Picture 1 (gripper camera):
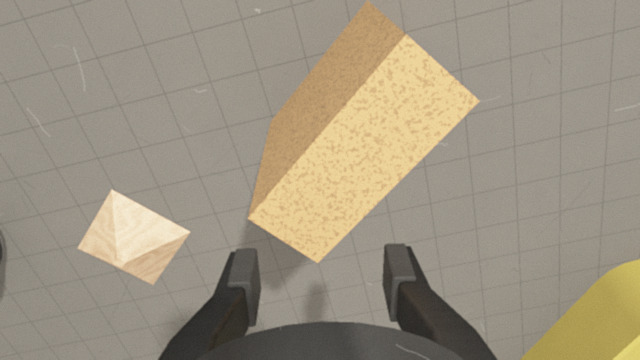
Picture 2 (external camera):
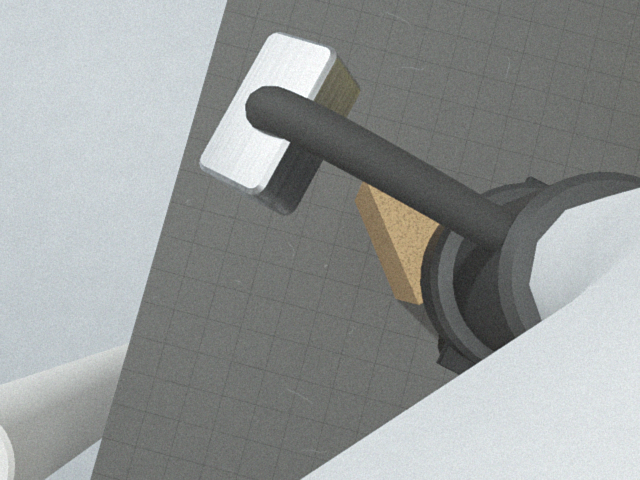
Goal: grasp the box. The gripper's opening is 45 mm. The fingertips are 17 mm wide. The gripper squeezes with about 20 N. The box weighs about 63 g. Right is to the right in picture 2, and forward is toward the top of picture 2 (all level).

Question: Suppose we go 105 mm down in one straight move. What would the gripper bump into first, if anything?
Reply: The box
